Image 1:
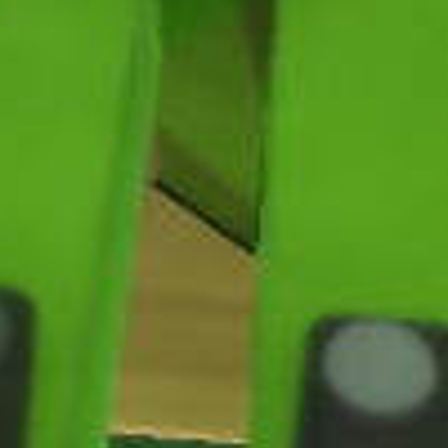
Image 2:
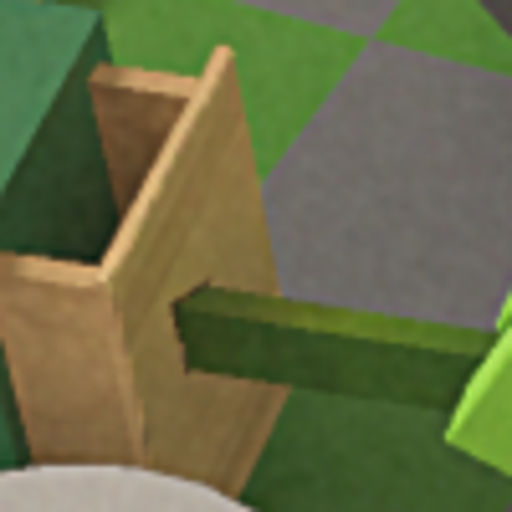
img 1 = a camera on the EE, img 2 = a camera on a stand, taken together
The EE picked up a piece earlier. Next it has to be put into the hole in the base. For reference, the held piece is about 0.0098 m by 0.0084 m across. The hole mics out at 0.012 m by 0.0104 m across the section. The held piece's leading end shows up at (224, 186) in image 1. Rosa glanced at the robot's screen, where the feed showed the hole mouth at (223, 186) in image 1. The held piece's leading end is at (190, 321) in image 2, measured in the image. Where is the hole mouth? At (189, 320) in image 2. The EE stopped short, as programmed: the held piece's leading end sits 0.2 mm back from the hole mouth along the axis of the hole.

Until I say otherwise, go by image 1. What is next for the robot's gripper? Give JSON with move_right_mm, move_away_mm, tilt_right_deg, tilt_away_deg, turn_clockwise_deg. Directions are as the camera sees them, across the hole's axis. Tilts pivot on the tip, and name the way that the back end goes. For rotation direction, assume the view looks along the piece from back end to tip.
{"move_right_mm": -0.1, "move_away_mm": 0.0, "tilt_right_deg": 0, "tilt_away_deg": 0, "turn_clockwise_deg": 0}
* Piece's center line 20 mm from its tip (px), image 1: (227, 116)
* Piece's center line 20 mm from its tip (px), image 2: (364, 349)
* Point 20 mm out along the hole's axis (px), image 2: (363, 348)
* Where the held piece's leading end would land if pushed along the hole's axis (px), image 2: (189, 320)
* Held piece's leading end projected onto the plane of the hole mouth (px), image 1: (224, 186)
